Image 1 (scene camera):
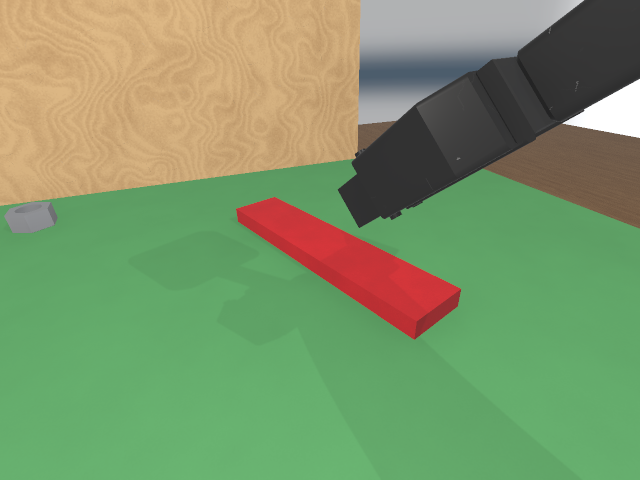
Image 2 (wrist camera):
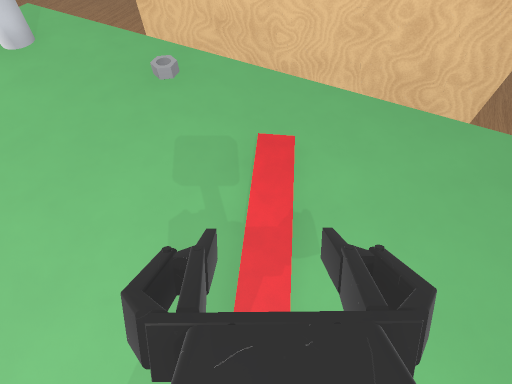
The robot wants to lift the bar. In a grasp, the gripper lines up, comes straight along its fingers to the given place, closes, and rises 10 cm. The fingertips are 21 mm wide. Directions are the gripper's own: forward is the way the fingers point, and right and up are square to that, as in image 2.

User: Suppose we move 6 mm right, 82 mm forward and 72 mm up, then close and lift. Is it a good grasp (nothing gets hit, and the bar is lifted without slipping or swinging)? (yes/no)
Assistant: no

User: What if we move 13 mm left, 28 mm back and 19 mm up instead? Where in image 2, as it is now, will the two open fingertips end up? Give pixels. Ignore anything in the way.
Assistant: (183, 233) and (311, 232)

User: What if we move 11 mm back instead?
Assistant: (214, 252) and (325, 251)

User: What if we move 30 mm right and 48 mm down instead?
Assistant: (264, 309) and (361, 308)

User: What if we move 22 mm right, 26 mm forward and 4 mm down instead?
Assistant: (252, 233) and (343, 233)
